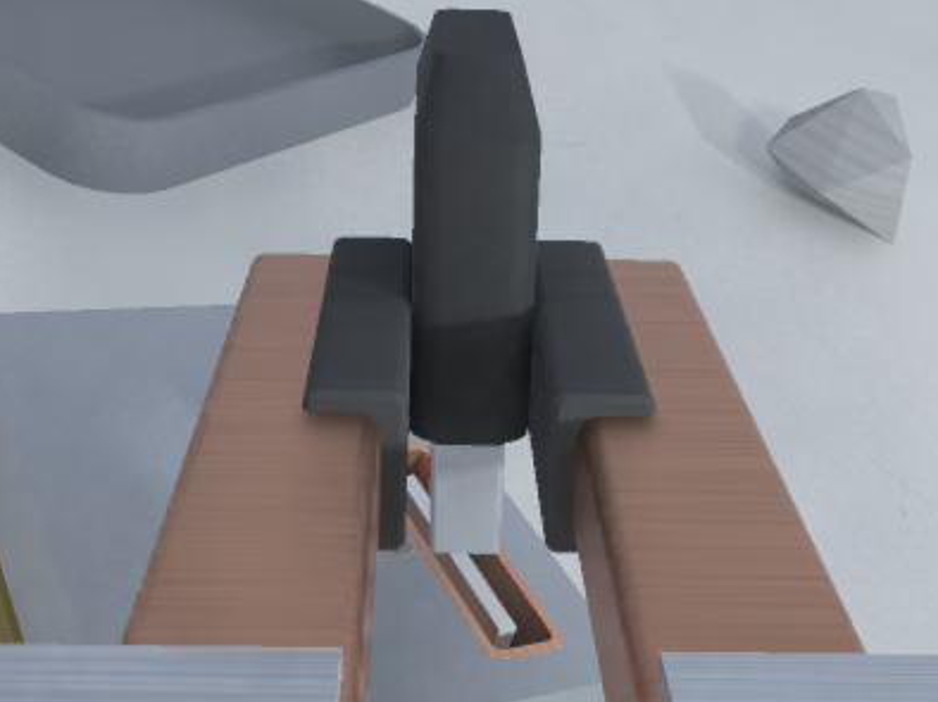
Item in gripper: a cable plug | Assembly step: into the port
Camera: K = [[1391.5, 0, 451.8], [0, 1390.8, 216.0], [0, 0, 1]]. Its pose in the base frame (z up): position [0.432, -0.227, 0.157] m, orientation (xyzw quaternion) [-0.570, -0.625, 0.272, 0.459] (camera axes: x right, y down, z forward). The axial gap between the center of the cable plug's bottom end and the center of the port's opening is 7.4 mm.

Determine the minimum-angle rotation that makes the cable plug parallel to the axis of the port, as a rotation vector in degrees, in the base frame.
[-13, 9, 0]
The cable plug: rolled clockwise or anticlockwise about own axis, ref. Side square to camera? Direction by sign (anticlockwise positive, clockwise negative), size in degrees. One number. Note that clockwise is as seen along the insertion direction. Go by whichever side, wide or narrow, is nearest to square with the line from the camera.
2.1
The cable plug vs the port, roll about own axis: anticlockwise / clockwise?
Clockwise
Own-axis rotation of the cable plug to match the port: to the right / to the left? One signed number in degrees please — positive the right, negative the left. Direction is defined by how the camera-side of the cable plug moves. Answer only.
28.2
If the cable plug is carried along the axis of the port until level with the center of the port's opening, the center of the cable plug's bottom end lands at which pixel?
[441, 534]
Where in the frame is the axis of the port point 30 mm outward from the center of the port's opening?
[544, 288]
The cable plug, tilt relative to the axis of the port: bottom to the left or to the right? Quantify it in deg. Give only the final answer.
15.1° right
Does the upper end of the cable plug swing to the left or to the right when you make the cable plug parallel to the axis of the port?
Right
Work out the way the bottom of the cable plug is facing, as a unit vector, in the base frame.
[0.15, 0.23, -0.96]
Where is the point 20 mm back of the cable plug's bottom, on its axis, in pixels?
[467, 285]
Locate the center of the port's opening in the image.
[456, 541]
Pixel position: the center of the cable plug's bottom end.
[461, 476]
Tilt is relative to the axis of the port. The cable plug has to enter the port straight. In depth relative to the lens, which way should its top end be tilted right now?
Toward the lens
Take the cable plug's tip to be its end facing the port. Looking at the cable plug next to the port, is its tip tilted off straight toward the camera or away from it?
Its tip is tilted off toward the camera.
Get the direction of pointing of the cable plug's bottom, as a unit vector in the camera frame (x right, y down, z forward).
[-0.03, 0.95, 0.32]
